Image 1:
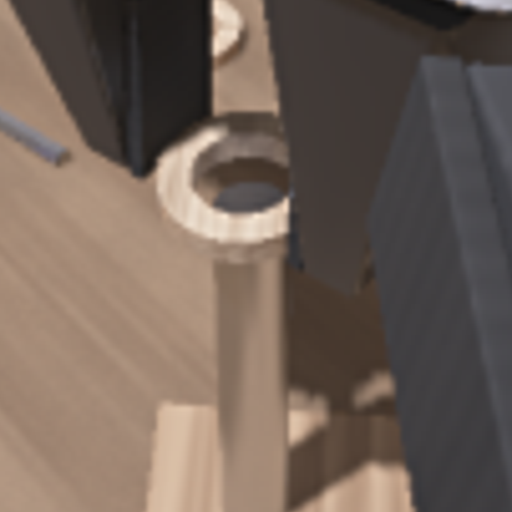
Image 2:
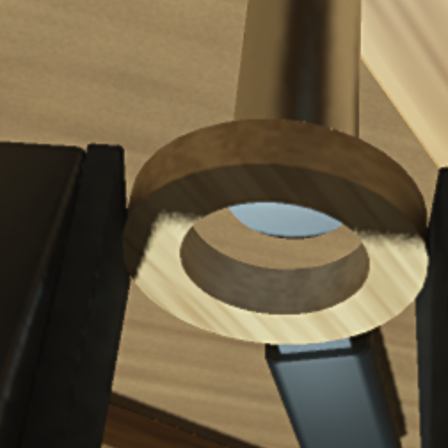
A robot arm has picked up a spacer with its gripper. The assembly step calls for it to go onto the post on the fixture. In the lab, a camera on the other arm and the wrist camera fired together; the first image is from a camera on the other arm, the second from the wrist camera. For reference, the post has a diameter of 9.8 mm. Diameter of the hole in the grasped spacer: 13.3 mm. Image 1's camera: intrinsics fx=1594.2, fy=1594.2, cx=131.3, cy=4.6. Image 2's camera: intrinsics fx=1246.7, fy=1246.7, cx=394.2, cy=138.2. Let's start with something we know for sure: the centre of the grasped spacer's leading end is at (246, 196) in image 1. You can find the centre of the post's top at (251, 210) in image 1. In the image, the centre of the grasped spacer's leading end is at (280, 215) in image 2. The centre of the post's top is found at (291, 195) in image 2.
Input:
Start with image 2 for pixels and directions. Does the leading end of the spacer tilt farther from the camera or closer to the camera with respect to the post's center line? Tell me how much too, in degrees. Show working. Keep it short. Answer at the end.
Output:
If it were straight, the spacer would be seen about 49° from end-on
It's seen about 52° from end-on
Its back end leans 52 - 49 = 3° farther from the camera, so its leading end points closer to the camera
Answer: closer, 3 degrees

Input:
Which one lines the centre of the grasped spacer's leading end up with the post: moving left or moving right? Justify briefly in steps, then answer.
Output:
Leading end at (280, 215), post at (291, 195)
Gap along the axis ≈ 2.0 mm
Pushed straight on, it lands at (281, 195)
Its miss has a component of 9.7 px left
Scale that way ≈ 13.67 px/mm
Offset = 9.7 / 13.67 = 0.7 mm
Answer: right
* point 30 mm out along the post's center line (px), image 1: (250, 21)
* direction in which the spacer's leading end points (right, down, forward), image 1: [0.11, 0.75, 0.65]
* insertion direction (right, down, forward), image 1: [0.05, 0.78, 0.63]
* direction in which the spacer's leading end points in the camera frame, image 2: [0.02, -0.75, 0.66]
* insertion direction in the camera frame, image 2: [-0.01, -0.71, 0.71]
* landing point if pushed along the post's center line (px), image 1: (247, 207)

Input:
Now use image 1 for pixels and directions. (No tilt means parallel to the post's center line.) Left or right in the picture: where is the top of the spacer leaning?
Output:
Left

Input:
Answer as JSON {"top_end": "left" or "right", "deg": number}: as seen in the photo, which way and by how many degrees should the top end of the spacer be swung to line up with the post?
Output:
{"top_end": "right", "deg": 3}

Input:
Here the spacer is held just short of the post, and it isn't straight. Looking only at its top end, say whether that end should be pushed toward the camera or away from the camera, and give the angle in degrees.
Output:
Away from the camera, 2°

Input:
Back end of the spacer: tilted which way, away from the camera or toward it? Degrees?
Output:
Toward the camera, 2°

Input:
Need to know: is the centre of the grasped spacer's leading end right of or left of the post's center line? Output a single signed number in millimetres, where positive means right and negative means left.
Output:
-0.6
